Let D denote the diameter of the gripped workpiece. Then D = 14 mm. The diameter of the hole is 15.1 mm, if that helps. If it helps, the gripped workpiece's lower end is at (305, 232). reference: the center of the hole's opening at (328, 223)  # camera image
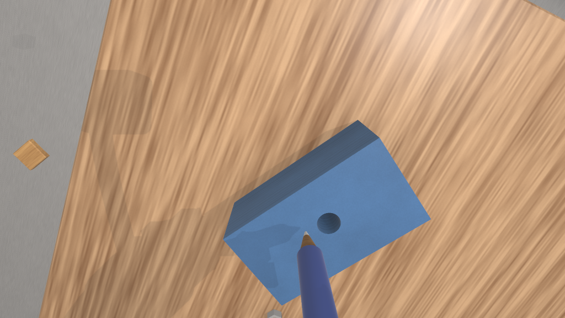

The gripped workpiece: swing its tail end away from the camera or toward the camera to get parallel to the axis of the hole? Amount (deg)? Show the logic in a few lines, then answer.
Leading end at (305, 232)
50 mm back along its center line: (315, 287)
If it were straight, that would be at (314, 290)
The difference has a component of 2.7 px toward the camera
At about 1.8 px/mm, that's 2.7 / 1.8 = 1.5 mm
Its tail end leans asin(1.5 / 50) = 2° that way, so its leading end points away from the camera
=> 2 degrees away

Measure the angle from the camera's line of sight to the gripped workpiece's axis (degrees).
30

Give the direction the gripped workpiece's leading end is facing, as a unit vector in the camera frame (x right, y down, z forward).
[-0.02, -0.28, 0.96]

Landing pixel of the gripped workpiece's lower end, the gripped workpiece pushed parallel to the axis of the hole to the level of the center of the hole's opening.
(304, 226)
